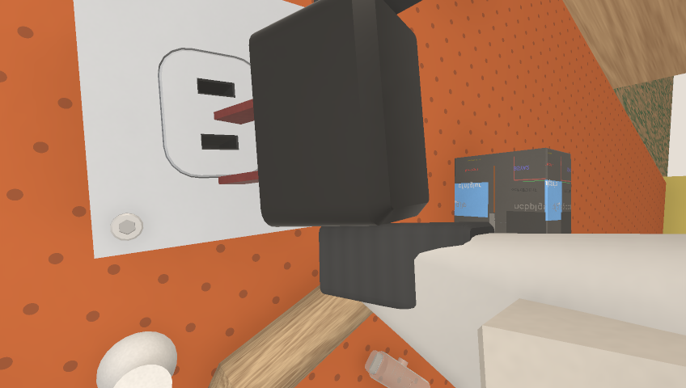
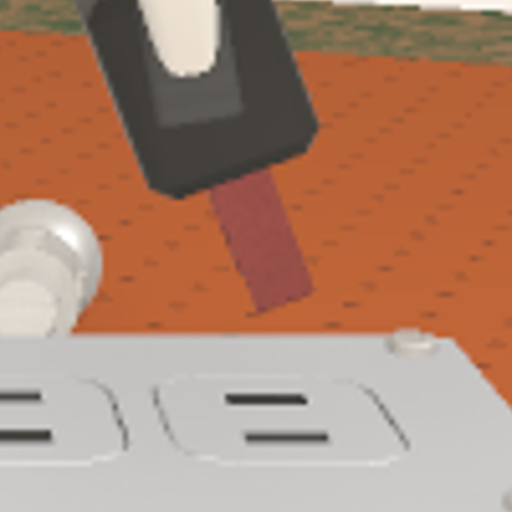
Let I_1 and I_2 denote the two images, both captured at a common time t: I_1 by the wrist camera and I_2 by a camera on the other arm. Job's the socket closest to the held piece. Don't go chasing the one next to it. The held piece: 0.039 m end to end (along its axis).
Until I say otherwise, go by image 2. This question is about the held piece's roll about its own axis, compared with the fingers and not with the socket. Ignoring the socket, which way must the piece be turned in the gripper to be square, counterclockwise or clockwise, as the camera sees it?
It must be turned clockwise in the gripper.

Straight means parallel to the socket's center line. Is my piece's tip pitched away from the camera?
Yes.

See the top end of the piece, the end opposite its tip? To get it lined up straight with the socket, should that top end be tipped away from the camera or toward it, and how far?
Away from the camera, 6.0 degrees.

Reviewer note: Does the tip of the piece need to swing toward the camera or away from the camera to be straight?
The tip needs to swing 6.0° toward the camera.

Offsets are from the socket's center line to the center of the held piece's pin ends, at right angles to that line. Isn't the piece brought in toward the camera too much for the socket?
No

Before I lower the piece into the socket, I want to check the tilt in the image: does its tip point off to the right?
Yes

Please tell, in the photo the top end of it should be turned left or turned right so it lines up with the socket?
right
